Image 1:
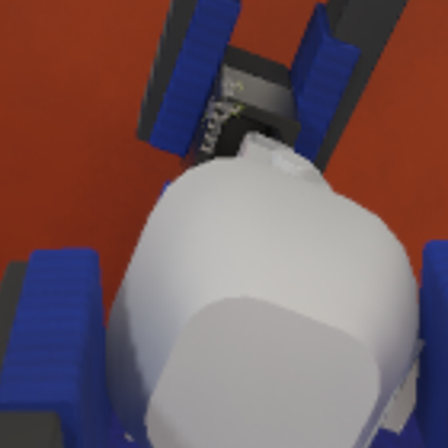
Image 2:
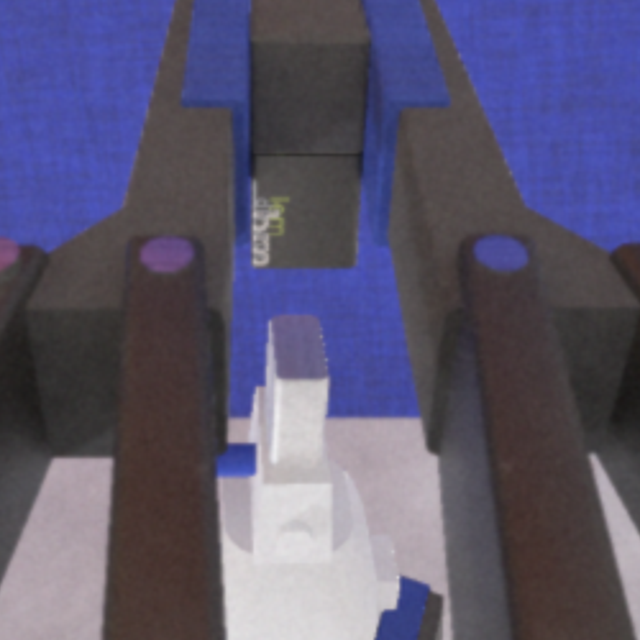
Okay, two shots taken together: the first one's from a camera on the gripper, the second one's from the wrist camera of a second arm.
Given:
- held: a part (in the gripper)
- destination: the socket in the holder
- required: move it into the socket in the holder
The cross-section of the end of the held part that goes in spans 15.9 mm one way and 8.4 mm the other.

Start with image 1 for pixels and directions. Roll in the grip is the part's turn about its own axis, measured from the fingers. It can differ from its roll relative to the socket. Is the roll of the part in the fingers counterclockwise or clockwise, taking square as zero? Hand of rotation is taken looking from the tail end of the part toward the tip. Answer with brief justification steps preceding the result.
Across its tip, its midline runs from [229, 173] to [275, 192]
Square in the fingers, that would run from [227, 183] to [277, 182]
So it's rolled about 24° clockwise
So: Clockwise
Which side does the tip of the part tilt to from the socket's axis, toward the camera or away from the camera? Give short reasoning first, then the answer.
Tip at [252, 182]
50 mm back along its center line: [258, 307]
If it were straight, that would be at [266, 327]
The difference has a component of 20.5 px toward the camera
At about 7.16 px/mm, that's 20.5 / 7.16 = 2.9 mm
Its tail end leans asin(2.9 / 50) = 3° that way, so its tip points away from the camera
So: Away
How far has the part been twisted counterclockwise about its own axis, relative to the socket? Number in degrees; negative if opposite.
-3
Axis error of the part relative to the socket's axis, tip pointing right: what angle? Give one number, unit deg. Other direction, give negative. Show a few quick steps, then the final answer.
Tip at [252, 182]
50 mm back along its center line: [258, 307]
If it were straight, that would be at [266, 327]
The difference has a component of 7.2 px left
At about 8.05 px/mm, that's 7.2 / 8.05 = 0.9 mm
Its tail end leans asin(0.9 / 50) = 1° that way, so its tip points right
So: 1
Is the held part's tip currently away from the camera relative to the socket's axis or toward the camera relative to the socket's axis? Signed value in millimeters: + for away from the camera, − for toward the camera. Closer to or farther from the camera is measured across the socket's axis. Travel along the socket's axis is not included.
-4.9
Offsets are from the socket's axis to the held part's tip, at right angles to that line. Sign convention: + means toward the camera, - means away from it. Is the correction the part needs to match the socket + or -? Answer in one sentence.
The correction is -.
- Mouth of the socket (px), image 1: [239, 168]
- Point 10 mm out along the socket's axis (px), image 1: [240, 189]
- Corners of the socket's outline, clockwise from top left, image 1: [230, 115], [281, 133], [247, 219], [197, 202]
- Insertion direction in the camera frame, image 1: [-0.04, -0.51, 0.86]
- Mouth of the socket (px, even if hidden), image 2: [301, 222]
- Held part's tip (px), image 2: [298, 346]
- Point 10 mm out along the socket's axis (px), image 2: [299, 273]
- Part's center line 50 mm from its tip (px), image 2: [282, 562]
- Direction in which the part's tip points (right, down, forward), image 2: [0.05, -0.90, -0.43]
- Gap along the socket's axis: 20.3 mm
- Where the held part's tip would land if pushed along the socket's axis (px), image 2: [301, 243]
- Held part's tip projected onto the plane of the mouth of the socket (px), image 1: [248, 141]
